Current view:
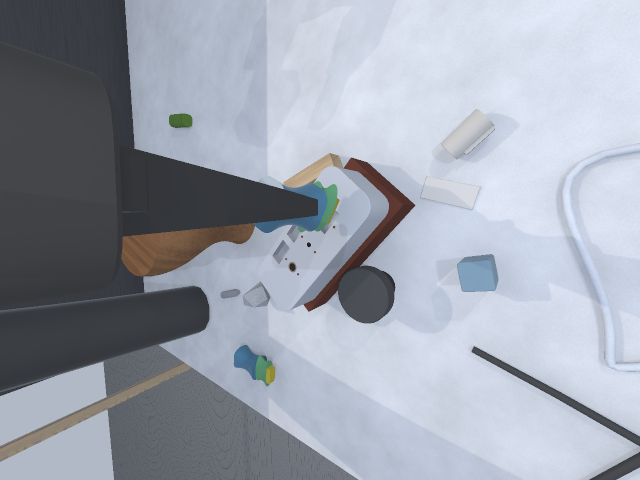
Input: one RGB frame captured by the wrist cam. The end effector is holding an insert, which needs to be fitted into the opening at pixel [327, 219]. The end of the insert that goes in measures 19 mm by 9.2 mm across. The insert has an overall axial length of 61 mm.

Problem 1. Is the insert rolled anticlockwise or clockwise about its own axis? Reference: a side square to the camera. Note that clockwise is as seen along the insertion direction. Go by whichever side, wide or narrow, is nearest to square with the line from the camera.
clockwise

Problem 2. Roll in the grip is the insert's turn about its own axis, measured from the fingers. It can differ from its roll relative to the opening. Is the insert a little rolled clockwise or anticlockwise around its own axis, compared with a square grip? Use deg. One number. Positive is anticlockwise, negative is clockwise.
-28

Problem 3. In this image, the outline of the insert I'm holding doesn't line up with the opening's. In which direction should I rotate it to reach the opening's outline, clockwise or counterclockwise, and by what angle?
Clockwise, 15°.

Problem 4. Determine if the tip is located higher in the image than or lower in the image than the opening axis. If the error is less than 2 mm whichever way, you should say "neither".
higher

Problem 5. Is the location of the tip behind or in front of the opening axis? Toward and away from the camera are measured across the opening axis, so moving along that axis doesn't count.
in front

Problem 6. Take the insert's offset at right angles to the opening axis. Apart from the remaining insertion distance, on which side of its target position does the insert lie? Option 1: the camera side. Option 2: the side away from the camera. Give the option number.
1

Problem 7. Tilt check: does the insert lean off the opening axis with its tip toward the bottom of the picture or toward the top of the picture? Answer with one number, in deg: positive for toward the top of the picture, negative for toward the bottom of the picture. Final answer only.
-3
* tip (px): (330, 208)
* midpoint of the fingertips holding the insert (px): (295, 208)
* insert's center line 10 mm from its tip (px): (322, 208)
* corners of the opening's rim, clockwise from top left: (330, 204), (339, 214), (324, 234), (315, 224)
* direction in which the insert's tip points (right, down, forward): [0.61, -0.05, 0.79]
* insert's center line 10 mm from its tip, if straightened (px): (322, 209)
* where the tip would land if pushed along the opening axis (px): (335, 208)
